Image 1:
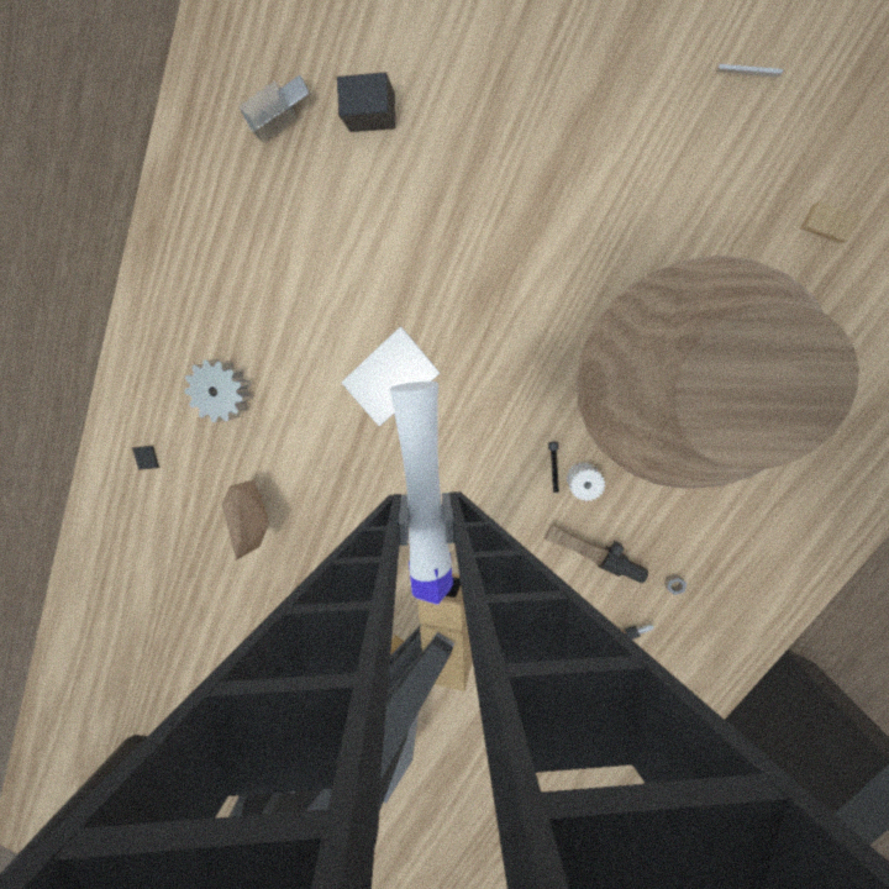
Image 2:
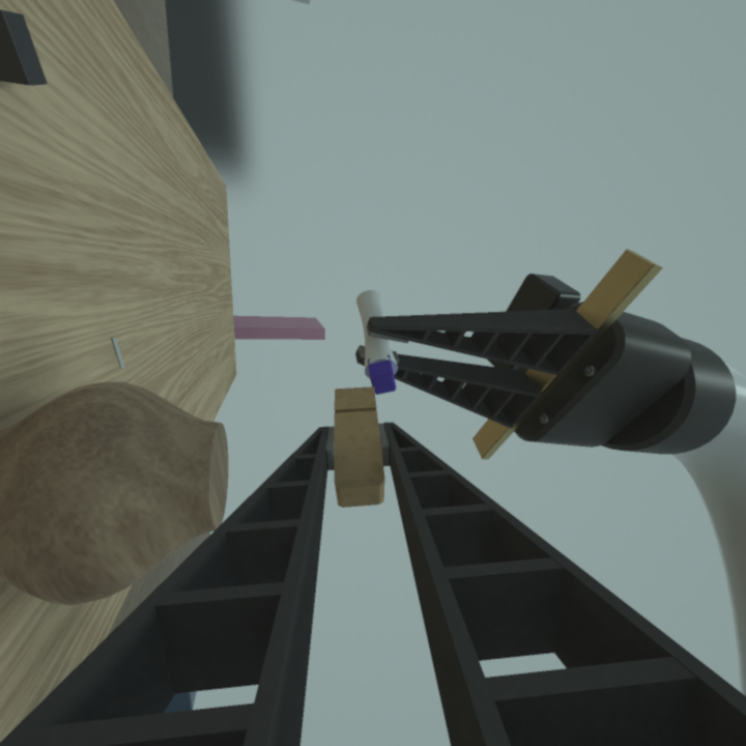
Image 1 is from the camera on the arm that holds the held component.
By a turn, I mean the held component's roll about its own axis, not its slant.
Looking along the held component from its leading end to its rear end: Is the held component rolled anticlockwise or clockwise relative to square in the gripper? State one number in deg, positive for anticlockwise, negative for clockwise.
+31
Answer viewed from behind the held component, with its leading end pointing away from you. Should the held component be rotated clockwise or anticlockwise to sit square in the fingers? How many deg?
anticlockwise, 31 deg
